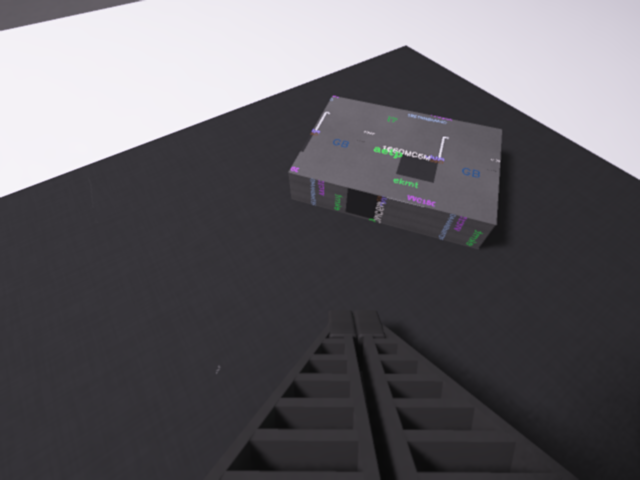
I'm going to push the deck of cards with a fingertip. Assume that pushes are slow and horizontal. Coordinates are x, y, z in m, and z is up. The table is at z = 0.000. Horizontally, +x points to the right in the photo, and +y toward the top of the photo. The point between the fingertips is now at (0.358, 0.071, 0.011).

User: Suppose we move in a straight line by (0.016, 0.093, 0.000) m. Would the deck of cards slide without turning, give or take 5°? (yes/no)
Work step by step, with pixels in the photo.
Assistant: The push goes from (352, 326) to (375, 139).
In the photo, it goes mostly up.
The center of mass is at (397, 164). Projected to the push's height, it's at (398, 159).
The push's line passes left of the center of mass.
Pushing up, left of the center of mass, turns it clockwise.
Answer: no

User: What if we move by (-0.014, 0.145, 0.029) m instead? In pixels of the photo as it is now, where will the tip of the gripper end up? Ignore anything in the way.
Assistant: (313, 25)
